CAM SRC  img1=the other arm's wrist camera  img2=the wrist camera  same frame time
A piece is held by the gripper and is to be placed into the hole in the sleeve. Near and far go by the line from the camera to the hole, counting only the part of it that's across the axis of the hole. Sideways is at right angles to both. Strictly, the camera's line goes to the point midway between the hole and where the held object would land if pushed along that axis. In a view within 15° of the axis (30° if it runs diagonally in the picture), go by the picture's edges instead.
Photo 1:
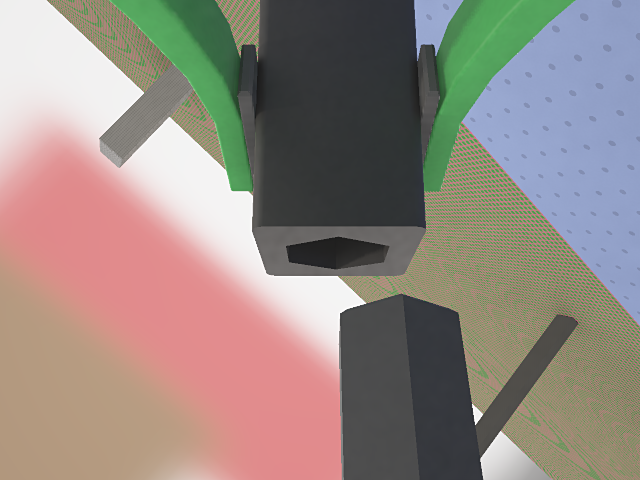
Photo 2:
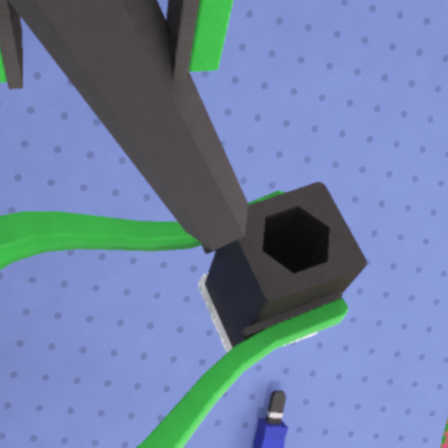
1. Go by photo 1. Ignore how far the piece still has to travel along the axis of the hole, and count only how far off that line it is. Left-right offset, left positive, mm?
-7 mm

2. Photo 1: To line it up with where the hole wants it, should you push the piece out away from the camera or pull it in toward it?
Push out

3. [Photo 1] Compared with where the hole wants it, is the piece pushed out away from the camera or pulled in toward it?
Pulled in

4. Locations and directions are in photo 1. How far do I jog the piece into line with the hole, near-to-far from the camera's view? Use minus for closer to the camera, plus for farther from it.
+17 mm

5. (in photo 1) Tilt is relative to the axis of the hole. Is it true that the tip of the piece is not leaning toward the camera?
Yes

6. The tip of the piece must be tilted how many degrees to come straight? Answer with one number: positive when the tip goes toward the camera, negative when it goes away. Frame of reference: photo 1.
+18°
